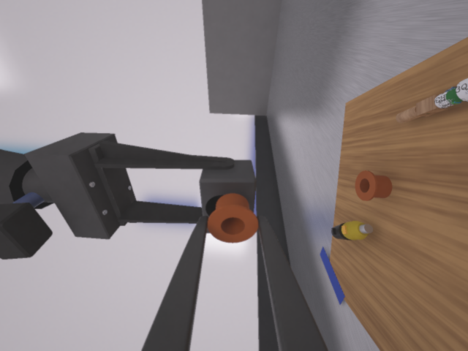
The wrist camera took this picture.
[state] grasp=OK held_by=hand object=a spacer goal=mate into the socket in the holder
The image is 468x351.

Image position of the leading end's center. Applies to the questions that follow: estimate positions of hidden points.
(232, 206)

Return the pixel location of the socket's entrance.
(222, 208)

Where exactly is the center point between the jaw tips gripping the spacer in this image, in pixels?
(232, 218)

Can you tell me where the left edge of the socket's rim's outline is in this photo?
(205, 208)

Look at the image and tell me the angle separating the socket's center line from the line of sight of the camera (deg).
42 degrees

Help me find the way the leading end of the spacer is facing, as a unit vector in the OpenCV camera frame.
[-0.01, -0.48, 0.87]

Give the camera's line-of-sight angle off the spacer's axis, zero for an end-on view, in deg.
41 degrees

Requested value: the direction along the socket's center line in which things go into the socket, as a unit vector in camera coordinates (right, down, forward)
[0.00, -0.49, 0.87]

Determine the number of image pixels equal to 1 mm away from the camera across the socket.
0.9

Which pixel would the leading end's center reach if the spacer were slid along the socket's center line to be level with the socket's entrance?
(232, 204)

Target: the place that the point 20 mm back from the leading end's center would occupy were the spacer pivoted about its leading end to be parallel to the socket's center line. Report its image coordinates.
(232, 224)

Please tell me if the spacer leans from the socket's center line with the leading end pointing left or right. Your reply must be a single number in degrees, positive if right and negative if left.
0

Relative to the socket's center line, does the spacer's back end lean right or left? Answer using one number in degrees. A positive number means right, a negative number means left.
0

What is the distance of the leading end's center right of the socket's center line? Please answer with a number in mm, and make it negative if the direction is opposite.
8.5

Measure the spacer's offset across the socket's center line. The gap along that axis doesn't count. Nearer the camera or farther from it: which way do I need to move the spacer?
Farther from it.

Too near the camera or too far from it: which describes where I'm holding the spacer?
Too near the camera.

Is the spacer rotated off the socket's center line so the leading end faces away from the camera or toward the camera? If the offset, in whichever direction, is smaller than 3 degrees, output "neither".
neither

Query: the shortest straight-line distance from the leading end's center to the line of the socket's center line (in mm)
9.9 mm
